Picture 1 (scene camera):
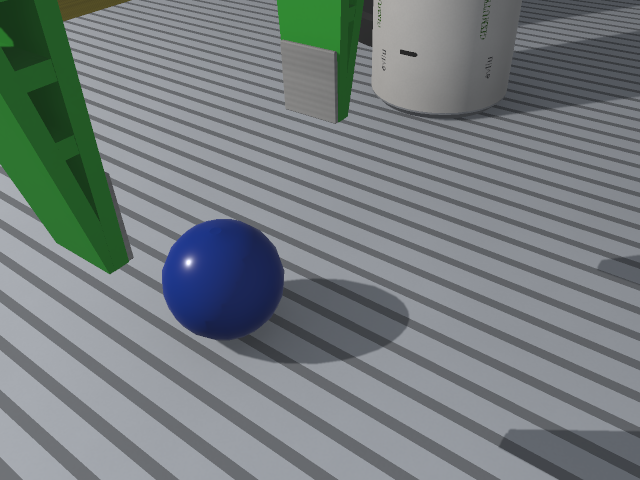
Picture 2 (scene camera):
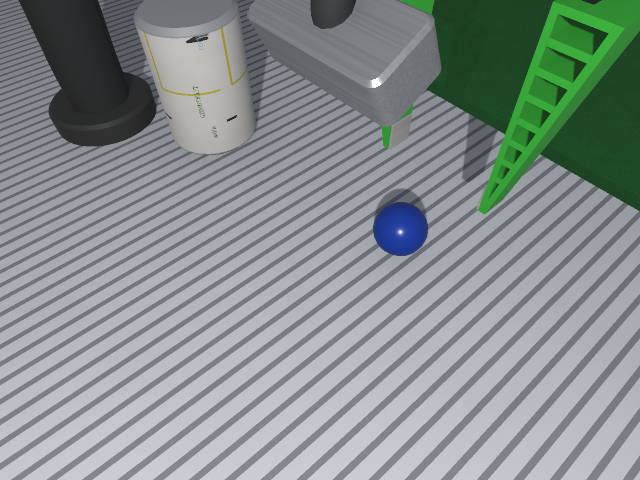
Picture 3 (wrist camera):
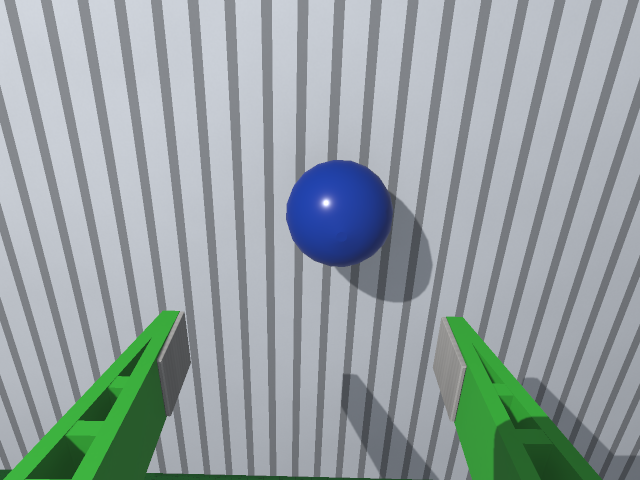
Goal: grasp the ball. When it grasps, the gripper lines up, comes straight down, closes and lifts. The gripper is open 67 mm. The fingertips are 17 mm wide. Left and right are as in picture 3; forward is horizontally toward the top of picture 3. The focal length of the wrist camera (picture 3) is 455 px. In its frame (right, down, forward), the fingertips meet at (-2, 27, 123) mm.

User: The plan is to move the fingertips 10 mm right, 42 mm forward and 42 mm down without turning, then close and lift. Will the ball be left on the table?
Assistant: Yes
